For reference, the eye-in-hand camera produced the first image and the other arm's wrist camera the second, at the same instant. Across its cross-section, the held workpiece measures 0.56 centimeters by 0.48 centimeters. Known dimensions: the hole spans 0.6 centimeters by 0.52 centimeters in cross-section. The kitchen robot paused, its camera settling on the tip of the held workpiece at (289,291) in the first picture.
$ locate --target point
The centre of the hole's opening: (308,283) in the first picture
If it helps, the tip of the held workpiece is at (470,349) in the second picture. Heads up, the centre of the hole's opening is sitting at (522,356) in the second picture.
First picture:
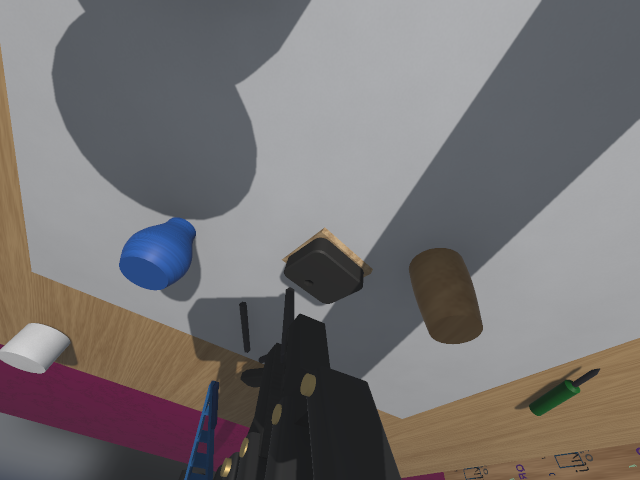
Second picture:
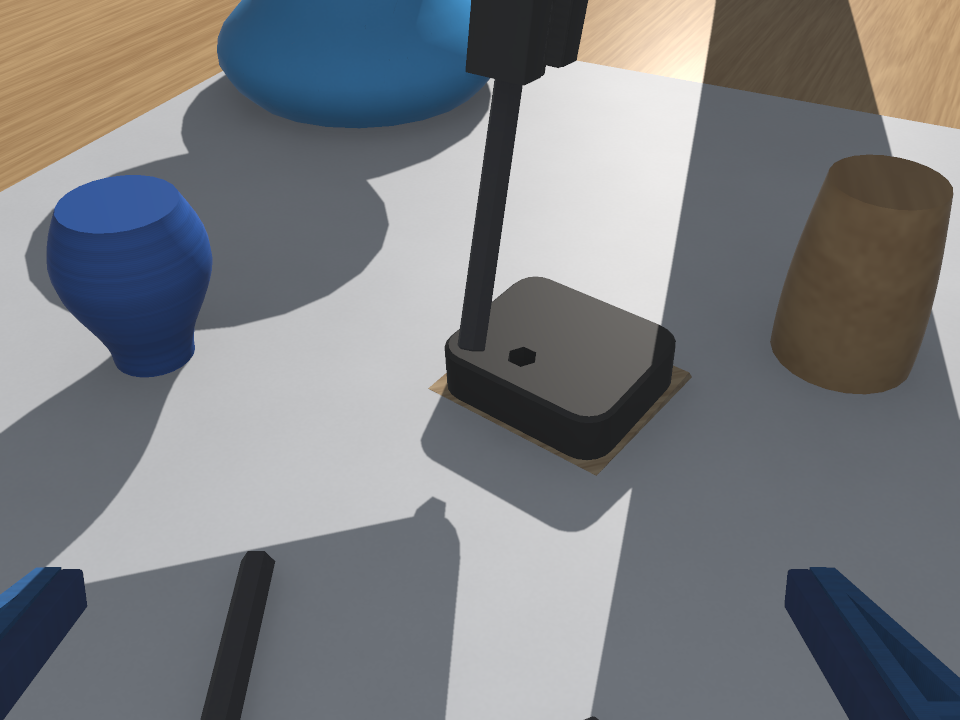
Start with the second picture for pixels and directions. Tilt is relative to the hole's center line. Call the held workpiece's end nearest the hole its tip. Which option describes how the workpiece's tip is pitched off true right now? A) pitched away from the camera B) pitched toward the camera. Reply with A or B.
B
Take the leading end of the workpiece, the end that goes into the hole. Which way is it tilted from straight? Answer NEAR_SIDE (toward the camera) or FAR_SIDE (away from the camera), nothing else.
NEAR_SIDE
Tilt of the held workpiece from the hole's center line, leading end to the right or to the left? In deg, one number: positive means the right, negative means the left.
-10
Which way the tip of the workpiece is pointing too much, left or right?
It points too much to the left.
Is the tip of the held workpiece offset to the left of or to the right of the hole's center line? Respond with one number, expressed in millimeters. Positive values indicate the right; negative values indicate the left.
-10
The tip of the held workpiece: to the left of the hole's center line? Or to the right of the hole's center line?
Left
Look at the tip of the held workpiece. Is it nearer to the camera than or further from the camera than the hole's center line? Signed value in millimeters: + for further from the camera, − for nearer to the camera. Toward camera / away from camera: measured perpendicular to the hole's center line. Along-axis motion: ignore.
-4
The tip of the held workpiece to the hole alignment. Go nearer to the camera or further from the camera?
Further
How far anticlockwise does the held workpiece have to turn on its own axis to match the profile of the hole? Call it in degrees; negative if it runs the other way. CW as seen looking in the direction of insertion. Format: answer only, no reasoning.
-13
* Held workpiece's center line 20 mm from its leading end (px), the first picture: (289,306)
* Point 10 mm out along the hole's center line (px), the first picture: (305,297)
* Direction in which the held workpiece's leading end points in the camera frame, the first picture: [-0.09, -0.18, 0.98]
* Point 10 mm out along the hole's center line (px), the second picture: (521,315)
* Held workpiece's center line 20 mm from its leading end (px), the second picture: (485,242)
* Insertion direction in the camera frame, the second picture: [0.04, 0.75, 0.66]
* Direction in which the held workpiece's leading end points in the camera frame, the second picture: [-0.14, 0.98, 0.14]
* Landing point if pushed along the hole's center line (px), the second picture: (472,371)
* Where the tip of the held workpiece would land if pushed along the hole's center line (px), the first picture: (292,283)
